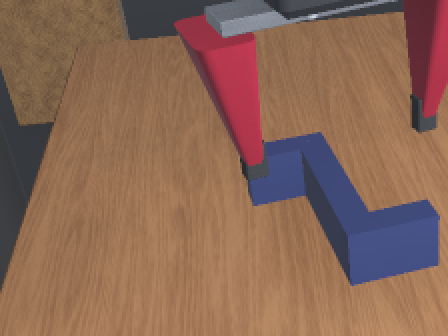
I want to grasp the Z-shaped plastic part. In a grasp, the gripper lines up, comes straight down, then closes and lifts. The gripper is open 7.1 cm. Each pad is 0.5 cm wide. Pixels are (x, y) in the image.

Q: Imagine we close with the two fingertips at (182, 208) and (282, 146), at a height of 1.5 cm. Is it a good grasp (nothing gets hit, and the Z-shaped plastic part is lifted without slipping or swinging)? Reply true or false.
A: false
